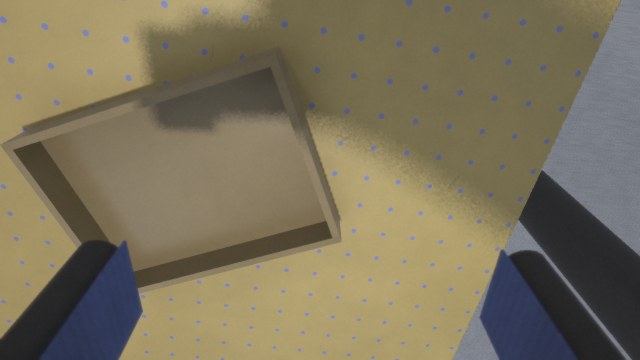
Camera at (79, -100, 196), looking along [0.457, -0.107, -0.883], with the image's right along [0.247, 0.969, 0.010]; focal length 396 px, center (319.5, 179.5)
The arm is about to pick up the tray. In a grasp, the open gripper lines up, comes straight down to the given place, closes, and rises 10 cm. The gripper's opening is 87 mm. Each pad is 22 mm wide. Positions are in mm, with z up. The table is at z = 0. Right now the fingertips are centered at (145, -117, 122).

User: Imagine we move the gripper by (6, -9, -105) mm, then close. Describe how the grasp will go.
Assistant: It's held firmly, and lifts cleanly.
